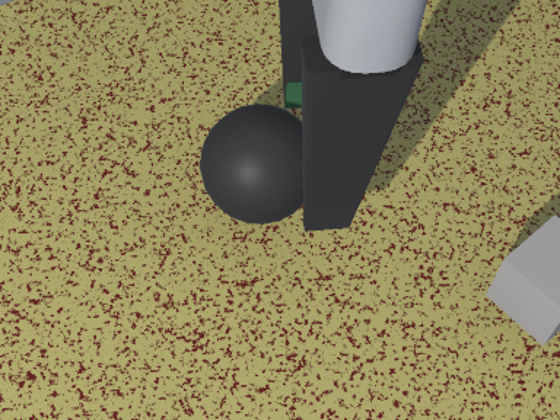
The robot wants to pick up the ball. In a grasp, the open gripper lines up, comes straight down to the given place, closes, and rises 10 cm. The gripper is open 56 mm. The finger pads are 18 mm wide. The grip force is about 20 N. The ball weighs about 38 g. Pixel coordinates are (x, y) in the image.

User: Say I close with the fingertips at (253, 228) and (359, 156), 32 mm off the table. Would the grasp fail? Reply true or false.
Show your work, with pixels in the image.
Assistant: Way in: clear.
The fingers overlap it by 11 mm from their tips.
They only catch its edge, so the first finger pushes it aside.
Answer: true
